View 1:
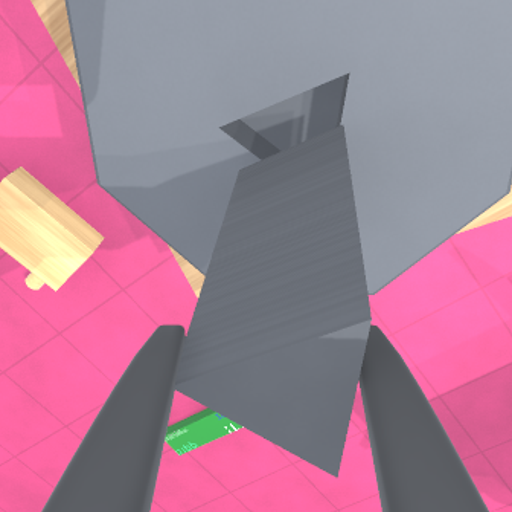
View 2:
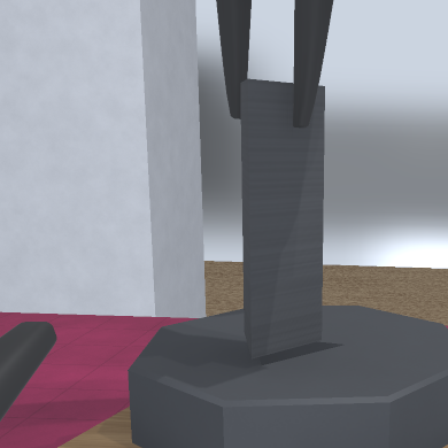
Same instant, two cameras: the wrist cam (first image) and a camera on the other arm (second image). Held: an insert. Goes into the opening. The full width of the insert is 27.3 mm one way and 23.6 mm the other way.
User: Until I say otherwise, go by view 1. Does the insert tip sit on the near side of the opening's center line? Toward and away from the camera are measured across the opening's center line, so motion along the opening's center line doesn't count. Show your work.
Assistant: View 1: tip at (303, 176), opening at (297, 139)
View 2: tip at (272, 343), opening at (287, 347)
Let g be the gap along the axis, d the offset away from view 1's camera, and s the offset to the right in view 1
s ≈ 2.7 mm
In view 1 it looks 8.4 mm out along the axis: 0.28 g + 0.96 d - 0.03 s = 8.4
In view 2 it looks 1.6 mm out along the axis: 0.95 g - 0.18 d - 0.24 s = 1.6
Solving: g = 3.8 mm, d = 7.7 mm
=> No
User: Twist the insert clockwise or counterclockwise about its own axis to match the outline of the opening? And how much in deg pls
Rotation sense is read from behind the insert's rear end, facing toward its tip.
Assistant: Clockwise, 2 degrees
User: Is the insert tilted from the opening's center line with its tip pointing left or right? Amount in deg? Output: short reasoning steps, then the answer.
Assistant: Tip at (303, 176)
50 mm back along its center line: (297, 280)
If it were straight, that would be at (290, 277)
The difference has a component of 7.5 px right
At about 5.82 px/mm, that's 7.5 / 5.82 = 1.3 mm
Its rear end leans asin(1.3 / 50) = 1° that way, so its tip points left
=> Left, 1 degree
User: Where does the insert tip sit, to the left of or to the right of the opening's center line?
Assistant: Right
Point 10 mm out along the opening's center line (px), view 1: (295, 151)
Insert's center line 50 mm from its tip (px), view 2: (272, 185)
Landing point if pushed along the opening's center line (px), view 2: (273, 354)
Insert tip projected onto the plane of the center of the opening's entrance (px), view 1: (303, 171)
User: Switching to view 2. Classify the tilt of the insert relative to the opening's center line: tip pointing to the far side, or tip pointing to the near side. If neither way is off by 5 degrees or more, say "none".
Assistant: none
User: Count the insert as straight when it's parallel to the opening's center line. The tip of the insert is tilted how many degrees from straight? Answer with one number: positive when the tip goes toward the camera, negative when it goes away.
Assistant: -2°
